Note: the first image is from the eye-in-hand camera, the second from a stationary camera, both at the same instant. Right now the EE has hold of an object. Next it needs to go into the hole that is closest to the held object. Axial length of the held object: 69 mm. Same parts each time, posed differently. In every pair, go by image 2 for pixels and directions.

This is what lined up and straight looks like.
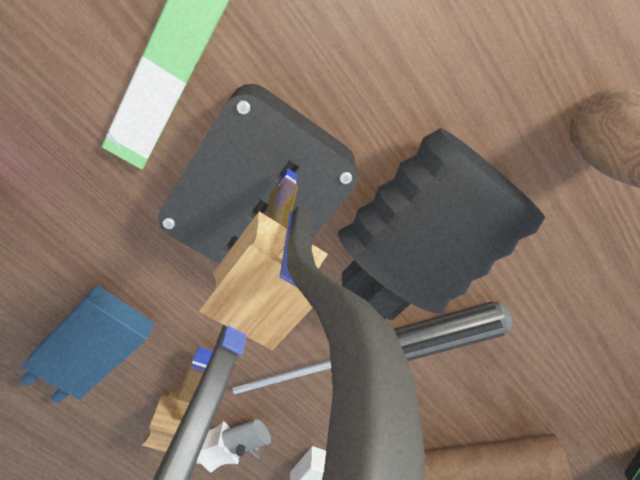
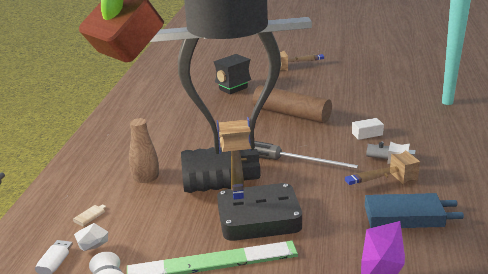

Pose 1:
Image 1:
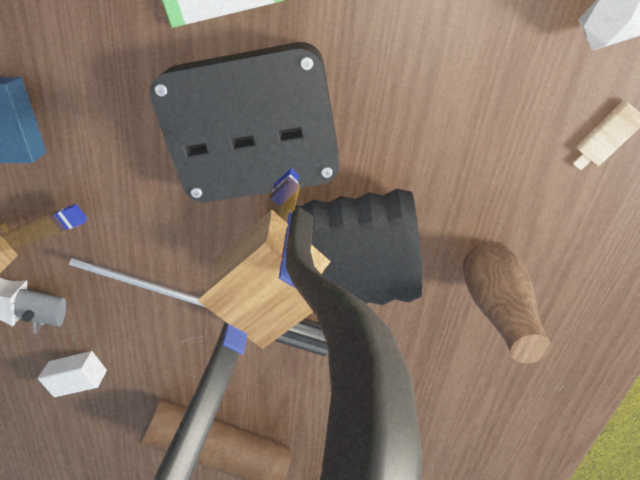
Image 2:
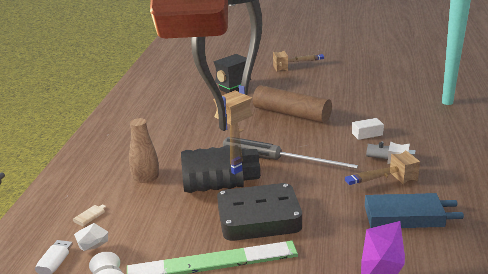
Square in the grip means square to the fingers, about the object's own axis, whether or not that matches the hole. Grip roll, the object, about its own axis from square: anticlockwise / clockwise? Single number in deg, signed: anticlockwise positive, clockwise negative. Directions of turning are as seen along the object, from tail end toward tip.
-10
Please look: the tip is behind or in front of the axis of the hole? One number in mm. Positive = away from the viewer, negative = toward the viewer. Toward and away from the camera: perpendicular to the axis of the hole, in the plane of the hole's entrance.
6.6
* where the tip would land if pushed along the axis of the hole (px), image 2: (238, 199)
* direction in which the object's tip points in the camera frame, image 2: [0.04, 0.88, 0.47]

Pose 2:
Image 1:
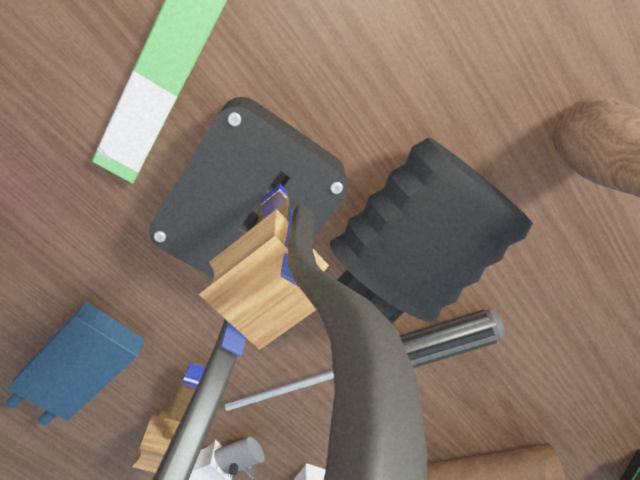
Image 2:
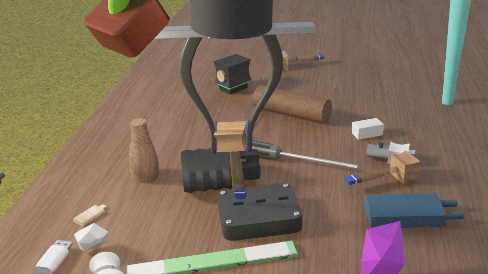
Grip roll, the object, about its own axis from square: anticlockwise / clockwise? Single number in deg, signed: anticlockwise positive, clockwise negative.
-16
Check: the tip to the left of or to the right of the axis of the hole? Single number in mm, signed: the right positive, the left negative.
2.2
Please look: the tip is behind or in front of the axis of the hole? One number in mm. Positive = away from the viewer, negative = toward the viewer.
0.3
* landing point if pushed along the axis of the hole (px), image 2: (241, 202)
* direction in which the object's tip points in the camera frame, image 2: [0.12, 0.87, 0.47]

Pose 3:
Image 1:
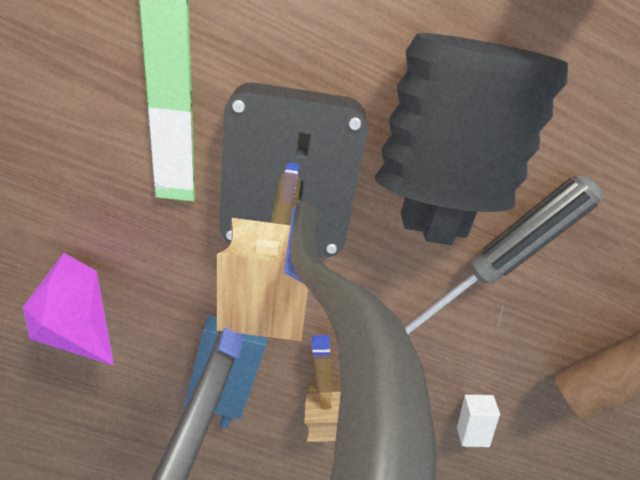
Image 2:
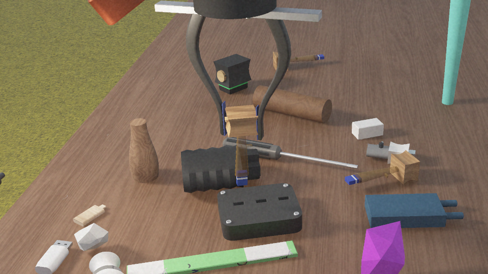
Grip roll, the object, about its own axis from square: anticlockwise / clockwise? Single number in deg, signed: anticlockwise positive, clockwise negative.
29
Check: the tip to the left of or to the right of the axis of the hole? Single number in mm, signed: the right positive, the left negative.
3.6
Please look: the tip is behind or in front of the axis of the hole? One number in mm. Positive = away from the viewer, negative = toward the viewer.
-2.0
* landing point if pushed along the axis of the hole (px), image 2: (243, 204)
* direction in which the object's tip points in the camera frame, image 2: [0.01, 0.87, 0.50]

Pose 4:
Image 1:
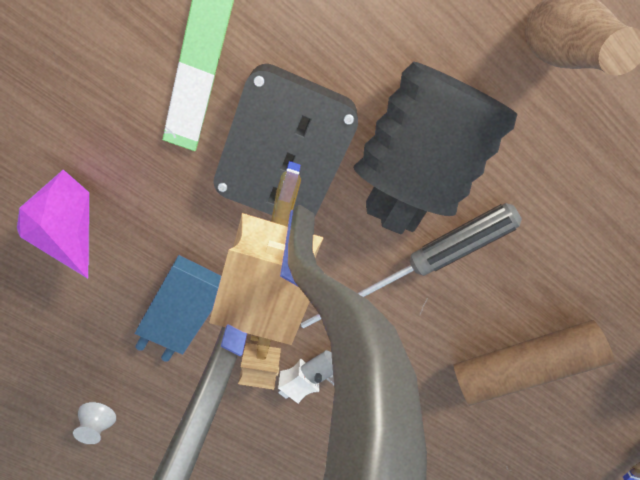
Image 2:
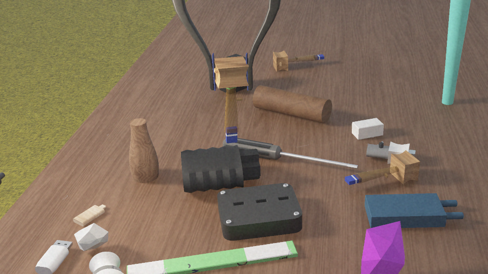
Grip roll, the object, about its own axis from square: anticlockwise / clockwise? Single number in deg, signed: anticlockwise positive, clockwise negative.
18
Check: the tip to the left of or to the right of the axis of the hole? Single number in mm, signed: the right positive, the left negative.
-2.9
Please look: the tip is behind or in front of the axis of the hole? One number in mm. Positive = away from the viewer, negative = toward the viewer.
-2.2
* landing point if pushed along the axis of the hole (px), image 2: (235, 205)
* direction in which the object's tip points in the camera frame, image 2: [0.00, 0.88, 0.48]

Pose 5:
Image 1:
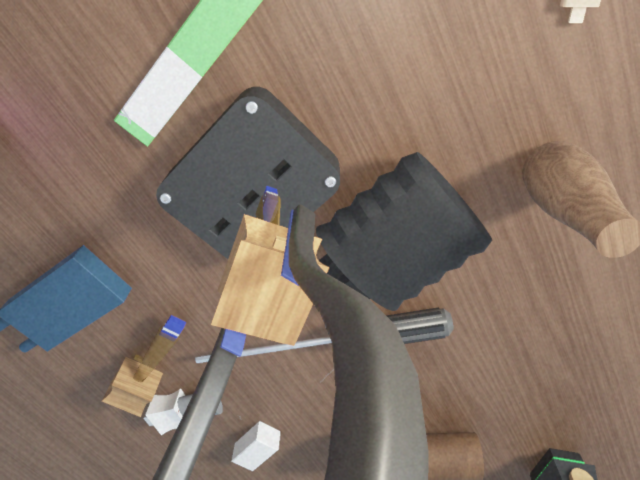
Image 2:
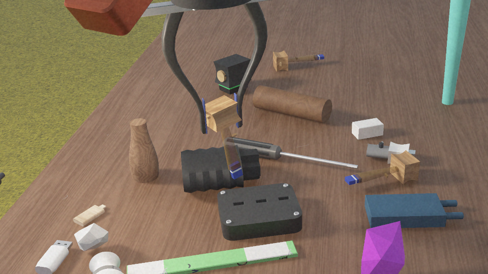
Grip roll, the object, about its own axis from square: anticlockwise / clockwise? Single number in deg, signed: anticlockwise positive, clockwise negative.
14
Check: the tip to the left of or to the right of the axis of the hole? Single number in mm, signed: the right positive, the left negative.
0.3
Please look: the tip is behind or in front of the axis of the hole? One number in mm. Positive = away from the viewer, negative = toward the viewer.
-2.3
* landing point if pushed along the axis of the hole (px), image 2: (239, 204)
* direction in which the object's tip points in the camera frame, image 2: [0.21, 0.85, 0.48]
